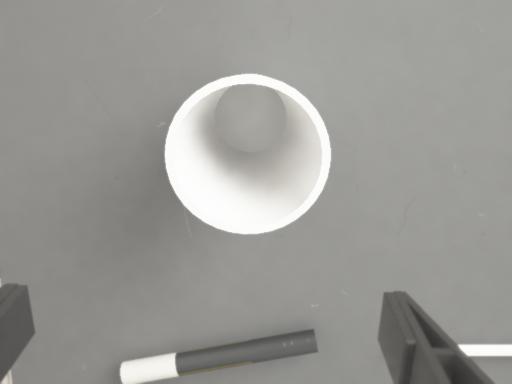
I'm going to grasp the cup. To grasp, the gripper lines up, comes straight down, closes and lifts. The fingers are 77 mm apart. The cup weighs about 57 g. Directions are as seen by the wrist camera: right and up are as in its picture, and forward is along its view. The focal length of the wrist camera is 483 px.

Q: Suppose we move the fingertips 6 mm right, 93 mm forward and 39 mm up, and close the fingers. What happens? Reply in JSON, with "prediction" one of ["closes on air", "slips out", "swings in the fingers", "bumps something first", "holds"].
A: {"prediction": "closes on air"}

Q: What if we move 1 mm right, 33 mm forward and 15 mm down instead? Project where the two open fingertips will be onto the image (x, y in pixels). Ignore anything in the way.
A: (88, 332) and (353, 337)

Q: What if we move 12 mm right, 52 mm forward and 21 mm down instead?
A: (143, 334) and (376, 339)
